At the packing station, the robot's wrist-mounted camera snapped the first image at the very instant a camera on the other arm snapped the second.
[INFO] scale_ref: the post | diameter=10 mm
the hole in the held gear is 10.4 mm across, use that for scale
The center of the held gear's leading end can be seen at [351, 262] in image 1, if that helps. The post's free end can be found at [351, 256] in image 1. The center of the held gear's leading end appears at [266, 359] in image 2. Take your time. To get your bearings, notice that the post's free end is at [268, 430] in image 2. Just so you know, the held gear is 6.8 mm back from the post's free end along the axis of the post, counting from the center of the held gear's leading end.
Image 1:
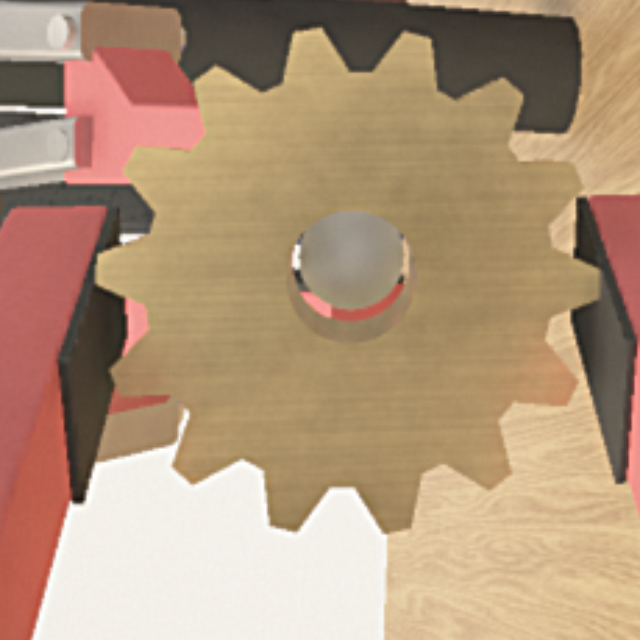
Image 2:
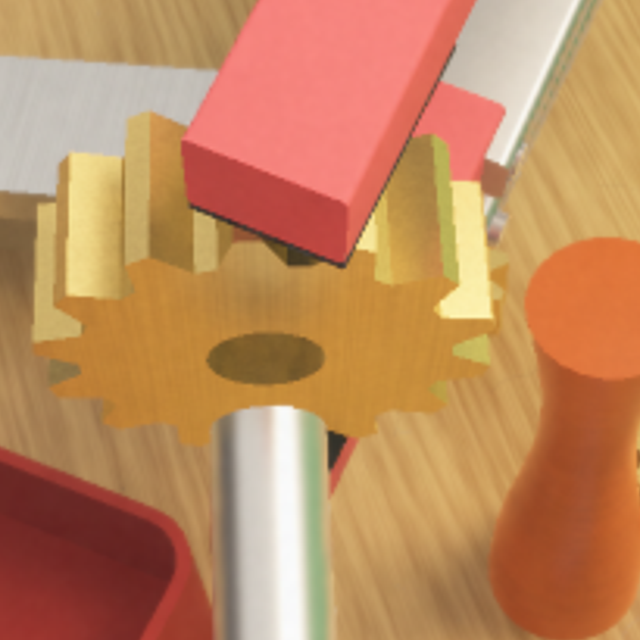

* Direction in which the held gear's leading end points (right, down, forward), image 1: [-0.08, 0.11, 0.99]
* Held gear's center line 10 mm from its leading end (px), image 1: [351, 272]
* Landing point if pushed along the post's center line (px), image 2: [268, 430]
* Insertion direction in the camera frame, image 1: [-0.08, 0.11, 0.99]
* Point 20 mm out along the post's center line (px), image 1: [351, 276]
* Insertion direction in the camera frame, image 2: [0.04, 0.92, -0.38]
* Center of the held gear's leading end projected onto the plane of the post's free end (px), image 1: [351, 256]
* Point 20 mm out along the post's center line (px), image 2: [262, 228]
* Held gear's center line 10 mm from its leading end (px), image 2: [263, 259]
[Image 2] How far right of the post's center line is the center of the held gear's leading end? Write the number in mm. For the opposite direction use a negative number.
0
